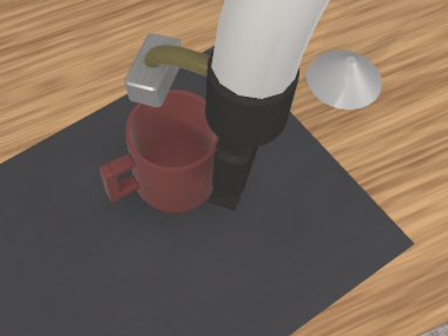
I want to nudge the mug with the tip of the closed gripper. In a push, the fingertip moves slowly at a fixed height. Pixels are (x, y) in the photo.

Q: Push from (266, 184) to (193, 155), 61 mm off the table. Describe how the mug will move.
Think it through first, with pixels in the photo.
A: In the photo, it goes mostly left.
The center of mass is at (168, 159). Projected to the push's height, it's at (167, 143).
The push's line passes through the center of mass.
Pushing left, through the center of mass, slides it with almost no turn.
Answer: It slides along with almost no turn.
